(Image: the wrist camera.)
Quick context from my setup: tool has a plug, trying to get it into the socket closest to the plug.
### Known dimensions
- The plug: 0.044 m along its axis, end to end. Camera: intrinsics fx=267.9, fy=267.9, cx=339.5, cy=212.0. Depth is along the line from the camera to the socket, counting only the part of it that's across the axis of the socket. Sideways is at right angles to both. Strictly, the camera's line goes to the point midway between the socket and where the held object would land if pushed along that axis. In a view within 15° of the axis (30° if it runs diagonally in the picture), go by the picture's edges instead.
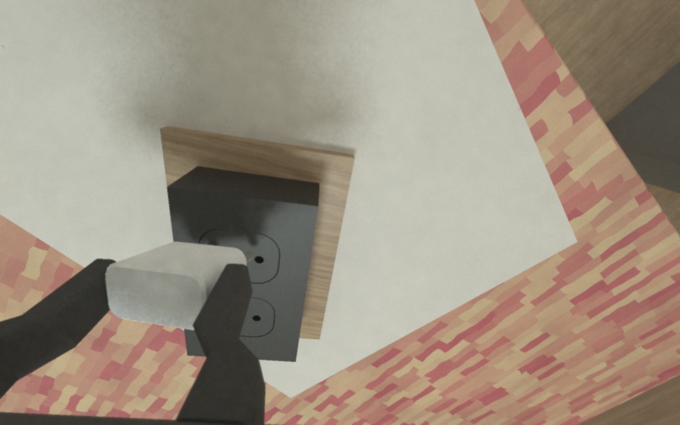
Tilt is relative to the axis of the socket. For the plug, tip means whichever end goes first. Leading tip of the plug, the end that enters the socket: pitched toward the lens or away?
Away
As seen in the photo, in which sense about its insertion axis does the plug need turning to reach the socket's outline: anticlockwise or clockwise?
clockwise
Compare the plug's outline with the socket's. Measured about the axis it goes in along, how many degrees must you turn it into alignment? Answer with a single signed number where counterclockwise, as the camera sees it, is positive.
-8 degrees
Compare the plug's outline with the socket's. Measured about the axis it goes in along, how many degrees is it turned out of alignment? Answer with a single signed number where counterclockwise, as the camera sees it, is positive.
+8 degrees
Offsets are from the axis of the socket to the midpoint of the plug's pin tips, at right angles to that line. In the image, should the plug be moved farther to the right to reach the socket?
Yes
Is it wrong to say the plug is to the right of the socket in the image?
Yes
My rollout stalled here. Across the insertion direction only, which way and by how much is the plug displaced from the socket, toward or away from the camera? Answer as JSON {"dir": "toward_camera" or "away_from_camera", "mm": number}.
{"dir": "toward_camera", "mm": 4.1}
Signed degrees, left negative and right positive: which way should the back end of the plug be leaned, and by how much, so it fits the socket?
+19°
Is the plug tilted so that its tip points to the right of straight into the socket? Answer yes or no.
yes
